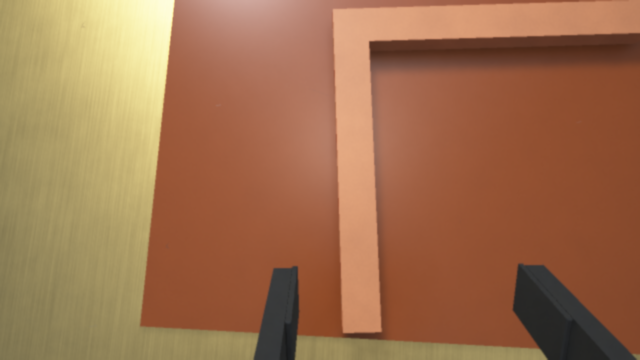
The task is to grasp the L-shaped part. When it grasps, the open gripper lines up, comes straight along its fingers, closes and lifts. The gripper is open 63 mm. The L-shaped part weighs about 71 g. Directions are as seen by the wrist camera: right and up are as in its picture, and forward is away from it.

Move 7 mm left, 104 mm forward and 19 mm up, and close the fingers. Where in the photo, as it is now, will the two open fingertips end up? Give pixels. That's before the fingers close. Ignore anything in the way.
(294, 204) and (415, 202)

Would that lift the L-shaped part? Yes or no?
Yes
